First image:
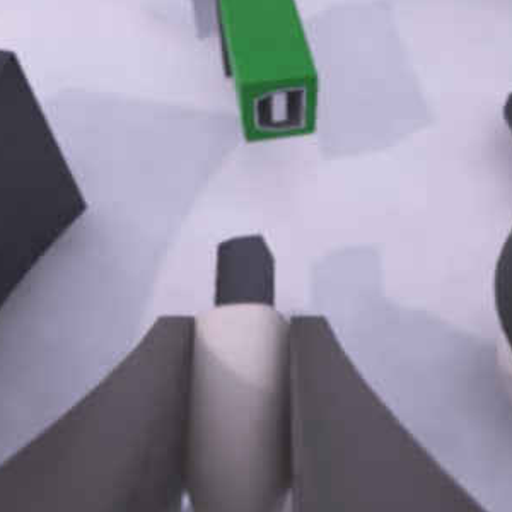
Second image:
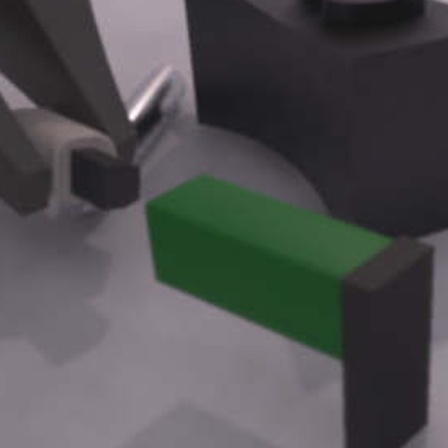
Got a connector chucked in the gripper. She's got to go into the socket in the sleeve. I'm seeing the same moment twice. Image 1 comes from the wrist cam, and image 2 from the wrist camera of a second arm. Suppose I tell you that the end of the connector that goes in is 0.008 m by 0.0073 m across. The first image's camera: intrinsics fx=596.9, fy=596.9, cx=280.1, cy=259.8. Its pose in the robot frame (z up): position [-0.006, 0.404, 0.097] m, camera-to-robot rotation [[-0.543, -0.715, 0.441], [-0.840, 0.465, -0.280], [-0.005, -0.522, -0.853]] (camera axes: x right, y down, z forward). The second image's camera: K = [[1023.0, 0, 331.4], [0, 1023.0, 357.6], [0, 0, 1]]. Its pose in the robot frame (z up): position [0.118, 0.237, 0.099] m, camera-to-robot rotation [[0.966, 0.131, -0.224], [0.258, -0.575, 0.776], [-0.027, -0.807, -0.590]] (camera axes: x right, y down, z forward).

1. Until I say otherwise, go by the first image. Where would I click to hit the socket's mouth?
(280, 110)
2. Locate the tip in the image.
(245, 248)
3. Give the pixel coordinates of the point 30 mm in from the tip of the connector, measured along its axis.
(239, 447)
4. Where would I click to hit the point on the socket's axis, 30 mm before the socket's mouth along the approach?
(315, 256)
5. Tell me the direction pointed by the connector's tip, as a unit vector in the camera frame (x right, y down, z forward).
[0.00, -0.88, 0.47]
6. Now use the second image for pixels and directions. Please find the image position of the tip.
(123, 186)
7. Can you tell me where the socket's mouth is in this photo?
(180, 227)
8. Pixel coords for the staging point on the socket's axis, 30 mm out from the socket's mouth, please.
(52, 177)
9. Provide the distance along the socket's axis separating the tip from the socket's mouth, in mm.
24.2 mm
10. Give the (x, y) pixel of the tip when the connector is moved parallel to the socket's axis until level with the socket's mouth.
(226, 225)
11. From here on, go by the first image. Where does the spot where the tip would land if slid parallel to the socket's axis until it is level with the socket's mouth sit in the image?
(226, 134)
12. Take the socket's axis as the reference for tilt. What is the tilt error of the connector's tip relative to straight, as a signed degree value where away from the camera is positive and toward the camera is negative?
-3°
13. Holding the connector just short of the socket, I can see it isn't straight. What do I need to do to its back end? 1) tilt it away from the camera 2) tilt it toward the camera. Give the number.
2
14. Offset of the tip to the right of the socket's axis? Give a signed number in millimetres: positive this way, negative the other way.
-10.1
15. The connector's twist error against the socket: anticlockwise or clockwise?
The twist error is anticlockwise.
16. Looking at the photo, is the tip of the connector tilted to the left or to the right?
To the right.
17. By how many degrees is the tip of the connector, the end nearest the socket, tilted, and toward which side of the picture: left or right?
10° to the right
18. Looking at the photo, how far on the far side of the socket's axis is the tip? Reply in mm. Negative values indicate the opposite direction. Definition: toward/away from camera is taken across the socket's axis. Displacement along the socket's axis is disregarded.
3.0
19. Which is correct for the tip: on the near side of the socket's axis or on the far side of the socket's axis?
Far side
